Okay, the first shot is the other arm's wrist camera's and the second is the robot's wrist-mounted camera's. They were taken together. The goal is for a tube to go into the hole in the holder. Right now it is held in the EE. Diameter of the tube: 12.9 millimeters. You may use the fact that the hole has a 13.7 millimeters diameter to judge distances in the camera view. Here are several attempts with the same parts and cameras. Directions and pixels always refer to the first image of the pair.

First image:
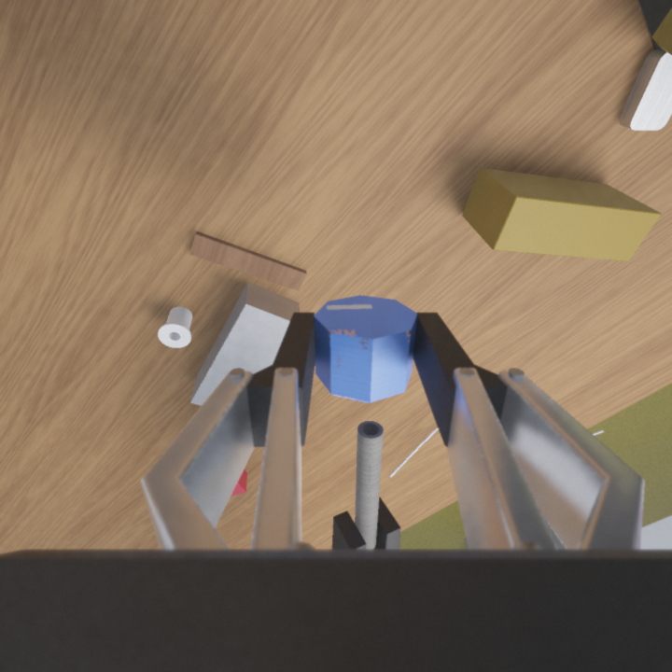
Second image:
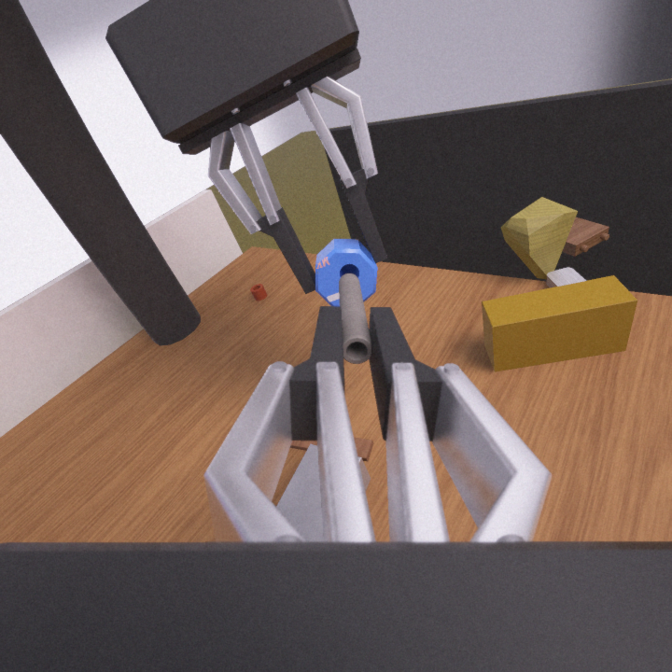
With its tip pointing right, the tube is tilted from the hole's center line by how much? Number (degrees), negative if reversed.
0
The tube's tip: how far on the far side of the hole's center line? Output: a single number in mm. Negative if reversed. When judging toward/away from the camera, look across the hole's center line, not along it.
-2.6
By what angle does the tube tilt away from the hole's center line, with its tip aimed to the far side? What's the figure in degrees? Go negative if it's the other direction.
0
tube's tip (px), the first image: (370, 429)

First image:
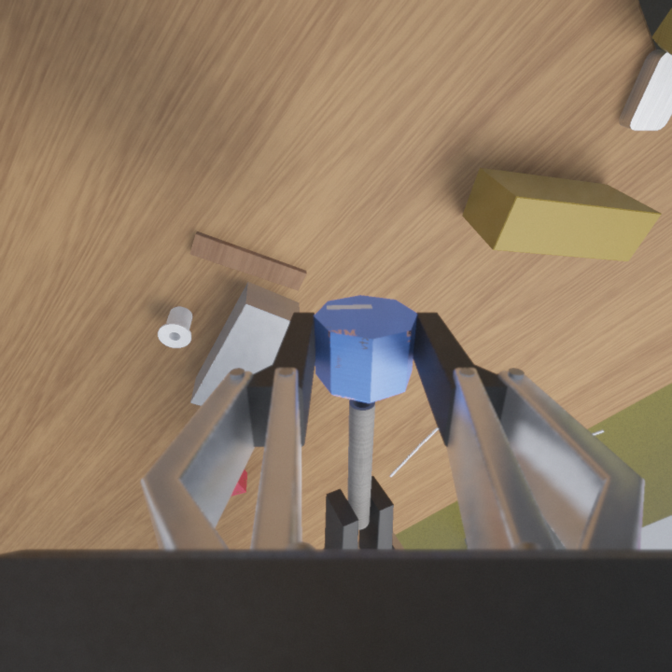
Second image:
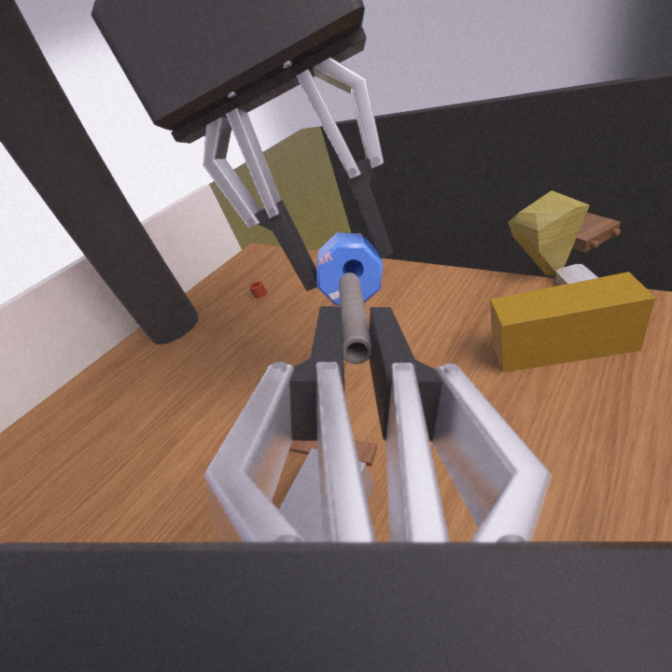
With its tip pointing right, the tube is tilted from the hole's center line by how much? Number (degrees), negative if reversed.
0
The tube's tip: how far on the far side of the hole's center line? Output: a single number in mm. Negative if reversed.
1.9
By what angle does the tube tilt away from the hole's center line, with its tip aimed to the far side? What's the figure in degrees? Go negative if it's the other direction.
0
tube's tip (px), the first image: (362, 402)
